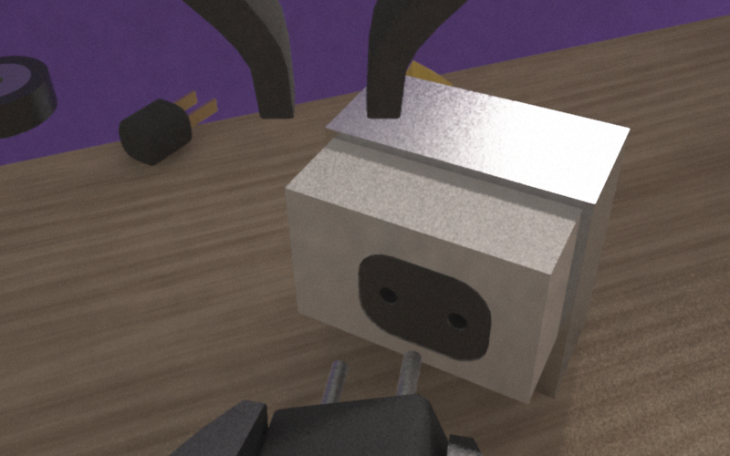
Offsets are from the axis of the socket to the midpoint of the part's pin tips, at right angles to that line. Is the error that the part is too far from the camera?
Yes
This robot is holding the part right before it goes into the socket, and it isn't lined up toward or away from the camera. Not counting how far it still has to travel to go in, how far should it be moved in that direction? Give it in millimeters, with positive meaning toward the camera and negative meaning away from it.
+6.4 mm
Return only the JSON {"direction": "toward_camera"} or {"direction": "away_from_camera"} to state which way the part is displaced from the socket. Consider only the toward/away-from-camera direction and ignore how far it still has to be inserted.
{"direction": "away_from_camera"}
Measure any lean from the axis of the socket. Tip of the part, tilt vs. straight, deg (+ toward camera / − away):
-10°
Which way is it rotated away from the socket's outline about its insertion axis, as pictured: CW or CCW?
CCW
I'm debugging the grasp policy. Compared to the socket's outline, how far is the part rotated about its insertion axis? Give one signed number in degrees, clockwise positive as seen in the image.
-22°
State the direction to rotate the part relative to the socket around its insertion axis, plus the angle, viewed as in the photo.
clockwise, 22°
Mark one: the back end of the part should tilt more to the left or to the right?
left
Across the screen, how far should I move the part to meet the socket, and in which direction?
2.6 mm to the right
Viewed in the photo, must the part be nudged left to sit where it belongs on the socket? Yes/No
No
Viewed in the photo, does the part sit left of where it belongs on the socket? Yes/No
Yes
